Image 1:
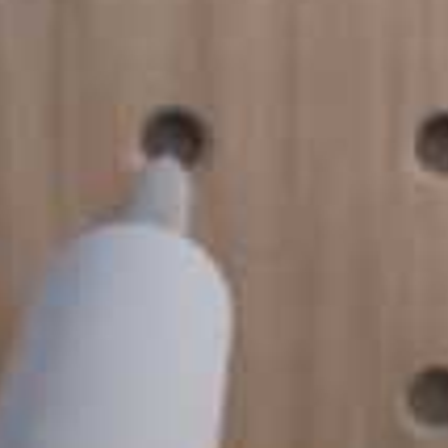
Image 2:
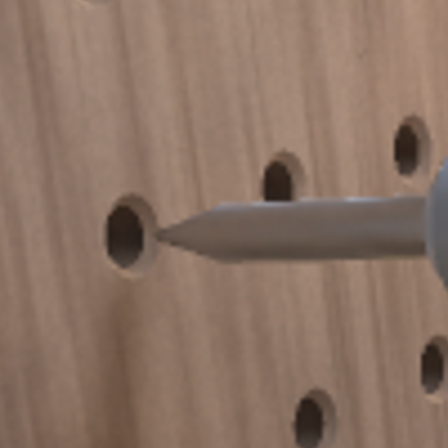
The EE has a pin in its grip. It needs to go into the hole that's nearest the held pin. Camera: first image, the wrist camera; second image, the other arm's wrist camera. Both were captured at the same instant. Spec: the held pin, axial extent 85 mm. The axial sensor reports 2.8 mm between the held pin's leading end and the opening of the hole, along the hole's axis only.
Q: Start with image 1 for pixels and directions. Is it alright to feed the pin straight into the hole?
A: Yes. It's lined up and straight, so slide it straight in.

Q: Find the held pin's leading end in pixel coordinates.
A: (167, 158)

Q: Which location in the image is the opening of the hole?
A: (171, 146)

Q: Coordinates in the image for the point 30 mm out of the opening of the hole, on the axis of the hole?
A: (140, 287)

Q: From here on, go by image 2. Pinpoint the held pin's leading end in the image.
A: (156, 236)

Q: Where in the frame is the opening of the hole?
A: (132, 236)

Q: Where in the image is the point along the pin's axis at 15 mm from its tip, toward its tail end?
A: (297, 231)

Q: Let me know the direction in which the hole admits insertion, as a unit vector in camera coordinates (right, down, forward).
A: [-0.78, -0.05, 0.62]

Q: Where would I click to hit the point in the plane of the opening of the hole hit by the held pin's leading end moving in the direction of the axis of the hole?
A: (132, 237)

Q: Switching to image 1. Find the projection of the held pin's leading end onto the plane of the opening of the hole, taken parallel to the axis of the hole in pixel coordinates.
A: (170, 147)
